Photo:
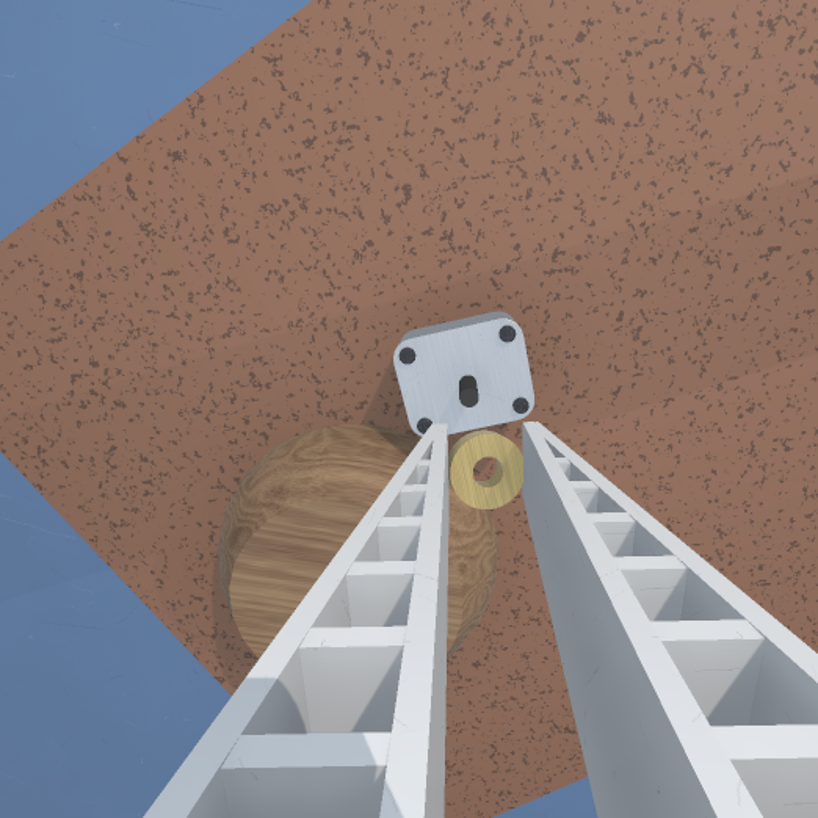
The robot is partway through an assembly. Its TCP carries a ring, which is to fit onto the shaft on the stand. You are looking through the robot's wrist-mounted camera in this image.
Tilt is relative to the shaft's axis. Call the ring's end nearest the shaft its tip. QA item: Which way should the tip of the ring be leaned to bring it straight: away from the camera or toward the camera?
The tip should be leaned 9° toward the camera.
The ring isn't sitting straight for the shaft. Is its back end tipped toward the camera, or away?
Toward
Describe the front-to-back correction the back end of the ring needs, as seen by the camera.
Leaning away from the camera
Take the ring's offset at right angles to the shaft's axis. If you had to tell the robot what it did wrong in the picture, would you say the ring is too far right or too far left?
I'd say it's too far right.
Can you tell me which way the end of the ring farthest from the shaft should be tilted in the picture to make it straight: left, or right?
Left
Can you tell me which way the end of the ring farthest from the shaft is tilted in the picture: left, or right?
Right
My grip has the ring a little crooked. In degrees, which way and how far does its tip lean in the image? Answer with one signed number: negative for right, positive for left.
11°
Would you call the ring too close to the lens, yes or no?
No
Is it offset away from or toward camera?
Away
